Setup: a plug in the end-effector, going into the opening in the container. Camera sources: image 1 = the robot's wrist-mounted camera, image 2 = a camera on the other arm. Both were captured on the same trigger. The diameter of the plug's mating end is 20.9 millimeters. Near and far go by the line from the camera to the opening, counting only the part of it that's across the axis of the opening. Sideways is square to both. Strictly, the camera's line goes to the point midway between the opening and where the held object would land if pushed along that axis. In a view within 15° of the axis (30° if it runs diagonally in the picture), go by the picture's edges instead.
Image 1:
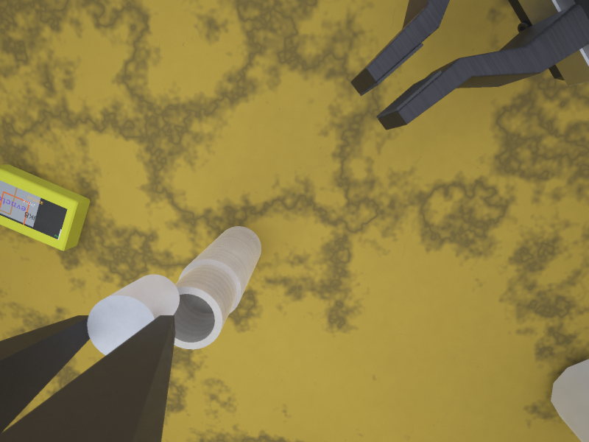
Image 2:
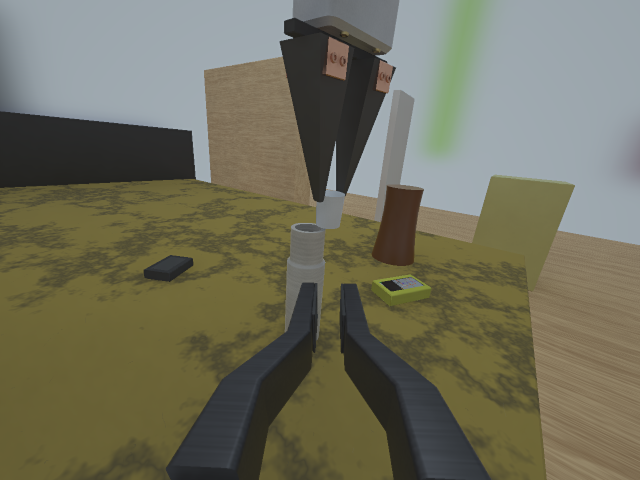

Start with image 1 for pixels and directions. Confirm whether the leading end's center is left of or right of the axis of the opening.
left
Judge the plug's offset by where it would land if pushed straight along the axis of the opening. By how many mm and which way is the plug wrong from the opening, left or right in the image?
16 mm left
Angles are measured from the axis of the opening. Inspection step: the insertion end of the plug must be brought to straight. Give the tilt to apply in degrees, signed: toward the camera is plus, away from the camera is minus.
4°
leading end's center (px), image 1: (155, 297)
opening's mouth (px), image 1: (188, 318)
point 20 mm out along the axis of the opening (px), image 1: (168, 346)
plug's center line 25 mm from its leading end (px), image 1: (123, 327)
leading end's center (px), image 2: (327, 224)
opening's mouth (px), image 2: (308, 227)
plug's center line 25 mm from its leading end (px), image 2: (330, 194)
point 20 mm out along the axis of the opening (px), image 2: (309, 203)
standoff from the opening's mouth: 3 mm
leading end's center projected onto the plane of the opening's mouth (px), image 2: (327, 228)
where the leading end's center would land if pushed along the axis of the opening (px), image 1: (158, 294)
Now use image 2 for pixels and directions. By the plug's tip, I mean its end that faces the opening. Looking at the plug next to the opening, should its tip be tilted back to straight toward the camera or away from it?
Its tip should be tilted back toward the camera.
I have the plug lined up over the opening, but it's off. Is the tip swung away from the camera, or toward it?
Away from the camera.
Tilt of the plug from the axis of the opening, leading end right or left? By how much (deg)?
0°
